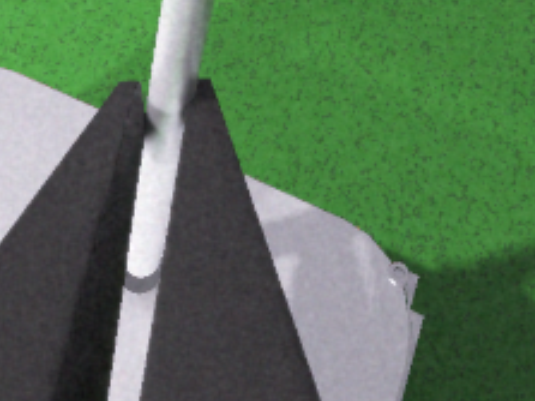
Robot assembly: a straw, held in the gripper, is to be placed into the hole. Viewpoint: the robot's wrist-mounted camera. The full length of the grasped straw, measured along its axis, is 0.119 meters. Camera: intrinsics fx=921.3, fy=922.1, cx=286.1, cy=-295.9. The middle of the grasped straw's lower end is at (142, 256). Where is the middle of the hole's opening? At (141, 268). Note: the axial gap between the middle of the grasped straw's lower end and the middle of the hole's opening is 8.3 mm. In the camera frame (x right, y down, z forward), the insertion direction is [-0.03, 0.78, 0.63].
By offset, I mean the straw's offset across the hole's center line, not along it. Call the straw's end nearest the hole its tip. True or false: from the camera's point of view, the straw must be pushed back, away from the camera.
True

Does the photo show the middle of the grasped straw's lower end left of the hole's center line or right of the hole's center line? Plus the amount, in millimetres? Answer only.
0 mm

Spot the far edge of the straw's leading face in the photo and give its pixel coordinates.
(138, 237)

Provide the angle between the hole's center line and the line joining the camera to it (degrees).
20.5

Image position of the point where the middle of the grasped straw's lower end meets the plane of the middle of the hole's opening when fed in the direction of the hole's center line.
(145, 275)

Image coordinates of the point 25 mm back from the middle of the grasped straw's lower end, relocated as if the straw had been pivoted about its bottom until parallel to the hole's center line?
(130, 192)
